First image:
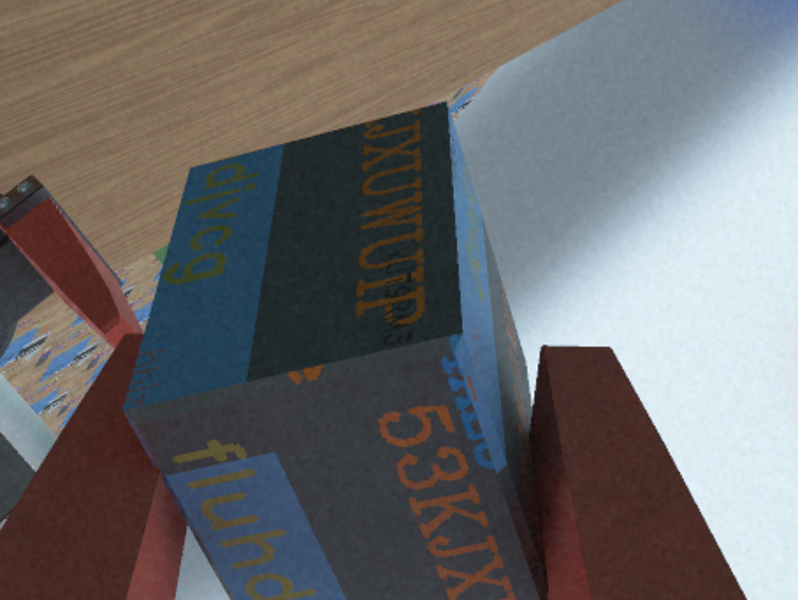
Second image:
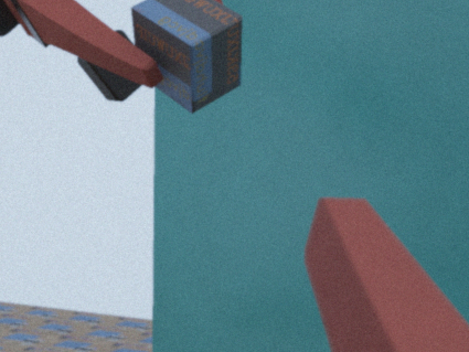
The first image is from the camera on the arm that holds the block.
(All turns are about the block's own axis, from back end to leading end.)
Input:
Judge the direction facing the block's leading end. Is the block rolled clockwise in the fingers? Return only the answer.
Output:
Yes
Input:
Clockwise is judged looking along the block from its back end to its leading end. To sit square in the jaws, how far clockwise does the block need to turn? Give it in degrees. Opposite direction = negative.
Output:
+18
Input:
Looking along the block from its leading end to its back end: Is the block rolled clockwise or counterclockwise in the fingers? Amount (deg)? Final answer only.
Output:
Clockwise, 18°
